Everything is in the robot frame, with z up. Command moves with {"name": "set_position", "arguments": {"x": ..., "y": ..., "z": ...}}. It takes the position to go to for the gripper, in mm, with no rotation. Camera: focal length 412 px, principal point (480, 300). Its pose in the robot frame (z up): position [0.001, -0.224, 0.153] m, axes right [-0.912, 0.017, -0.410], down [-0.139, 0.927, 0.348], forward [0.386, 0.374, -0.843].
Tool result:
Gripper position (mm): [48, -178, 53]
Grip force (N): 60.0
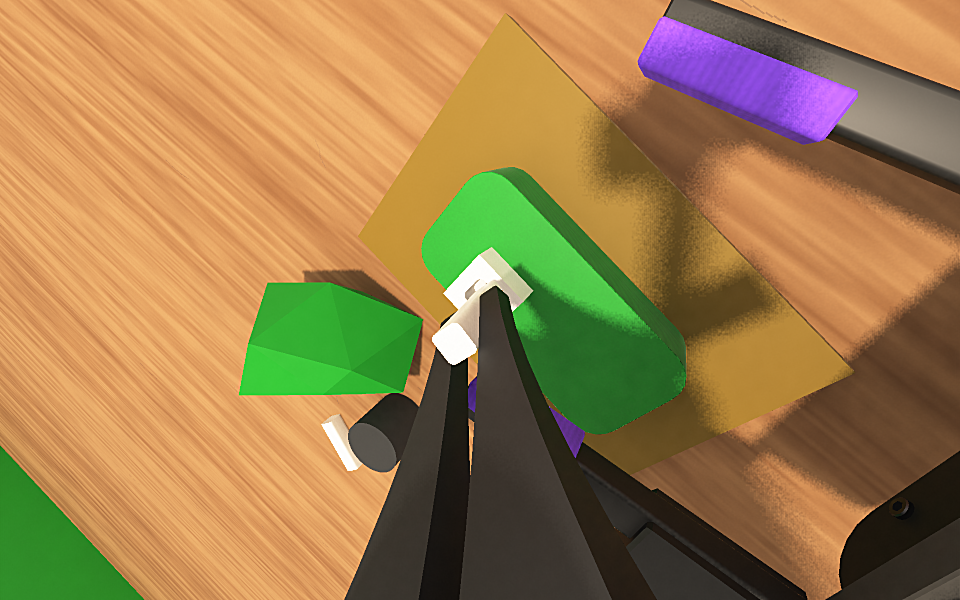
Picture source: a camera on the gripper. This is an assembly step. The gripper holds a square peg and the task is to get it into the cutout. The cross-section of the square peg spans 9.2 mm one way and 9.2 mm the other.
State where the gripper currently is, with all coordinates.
[48, -178, 53]
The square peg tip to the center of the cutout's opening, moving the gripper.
{"name": "set_position", "arguments": {"x": 52, "y": -177, "z": 51}}
